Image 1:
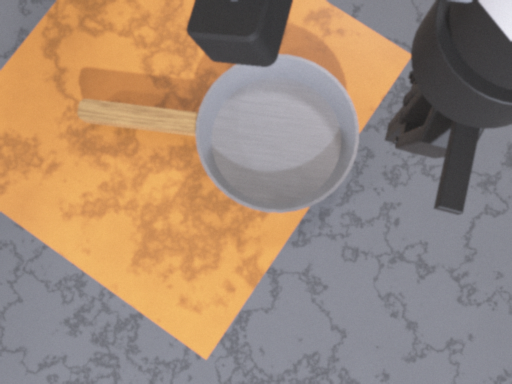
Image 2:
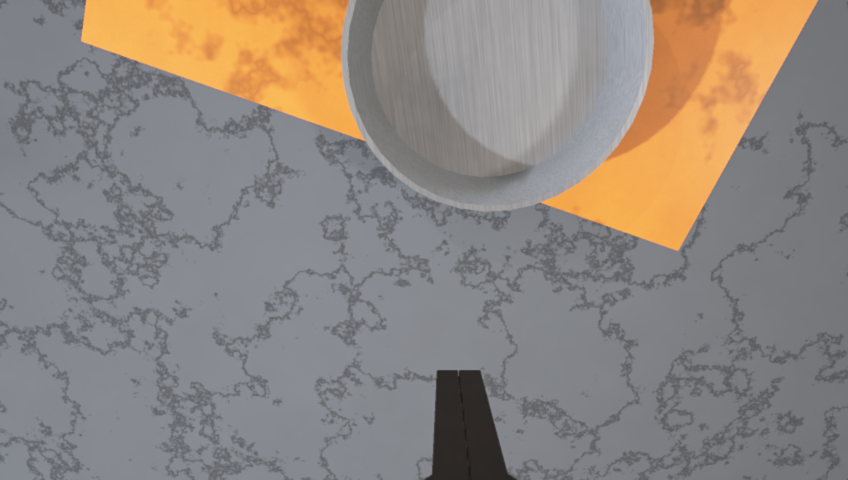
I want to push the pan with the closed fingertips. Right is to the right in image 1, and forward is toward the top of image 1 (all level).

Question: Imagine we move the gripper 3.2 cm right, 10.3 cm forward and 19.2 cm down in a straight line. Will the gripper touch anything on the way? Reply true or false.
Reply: false
